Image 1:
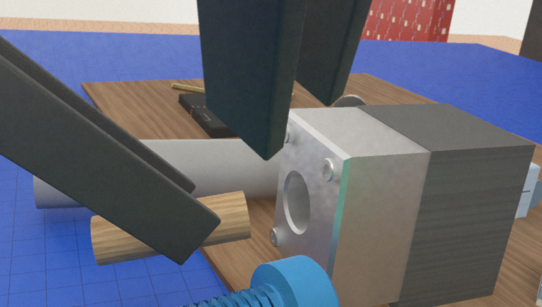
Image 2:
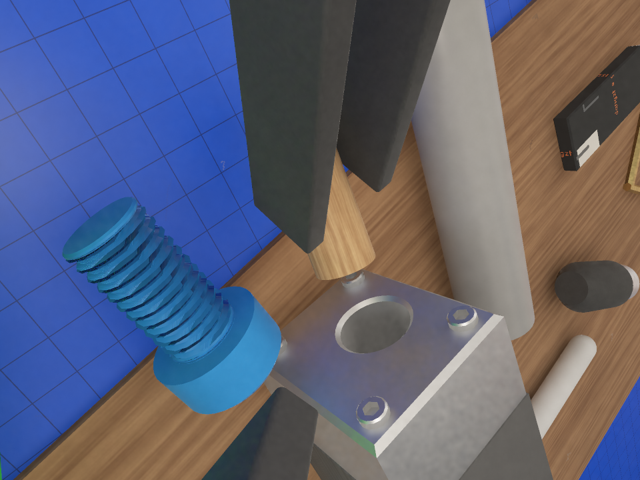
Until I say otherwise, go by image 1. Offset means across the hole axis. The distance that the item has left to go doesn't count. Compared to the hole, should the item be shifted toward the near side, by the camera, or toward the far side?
Toward the near side, 2.7 mm.

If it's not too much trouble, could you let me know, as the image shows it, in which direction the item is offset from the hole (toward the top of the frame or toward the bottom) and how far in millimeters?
Toward the bottom of the frame, 2.0 mm

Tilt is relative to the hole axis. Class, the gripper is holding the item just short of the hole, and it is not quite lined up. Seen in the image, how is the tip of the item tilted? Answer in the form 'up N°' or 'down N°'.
up 4°

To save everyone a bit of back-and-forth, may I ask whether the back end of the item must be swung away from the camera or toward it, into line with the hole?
Toward
